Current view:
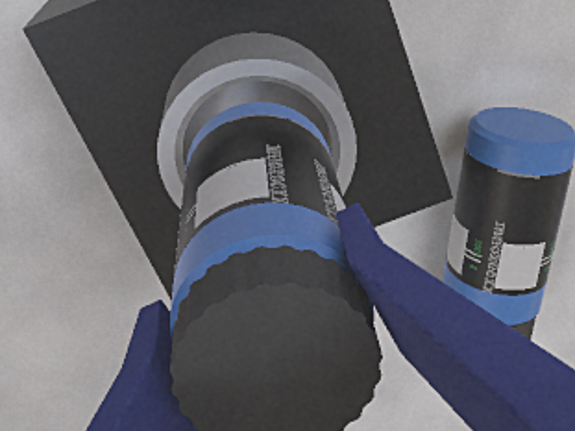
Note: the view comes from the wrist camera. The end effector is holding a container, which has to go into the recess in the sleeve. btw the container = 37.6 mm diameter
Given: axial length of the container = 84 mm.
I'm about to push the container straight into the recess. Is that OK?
Yes. It's lined up and straight, so slide it straight in.
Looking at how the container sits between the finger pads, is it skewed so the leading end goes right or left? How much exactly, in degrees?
0°
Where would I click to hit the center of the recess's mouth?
(258, 154)
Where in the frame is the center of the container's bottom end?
(259, 167)
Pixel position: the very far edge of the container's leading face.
(264, 223)
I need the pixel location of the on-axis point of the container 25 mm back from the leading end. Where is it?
(263, 211)
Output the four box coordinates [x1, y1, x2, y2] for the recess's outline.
[182, 83, 332, 221]
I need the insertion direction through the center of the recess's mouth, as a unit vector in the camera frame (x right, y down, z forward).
[-0.12, -0.42, 0.90]
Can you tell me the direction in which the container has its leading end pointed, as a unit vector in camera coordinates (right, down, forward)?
[-0.12, -0.42, 0.90]
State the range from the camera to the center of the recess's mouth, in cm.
21.9 cm
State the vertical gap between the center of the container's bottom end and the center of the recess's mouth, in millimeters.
9 mm
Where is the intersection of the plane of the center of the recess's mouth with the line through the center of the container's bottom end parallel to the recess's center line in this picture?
(258, 154)
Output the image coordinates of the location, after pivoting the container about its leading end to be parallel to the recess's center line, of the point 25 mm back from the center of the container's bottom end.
(263, 211)
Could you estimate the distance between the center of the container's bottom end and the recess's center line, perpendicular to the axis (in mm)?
0 mm
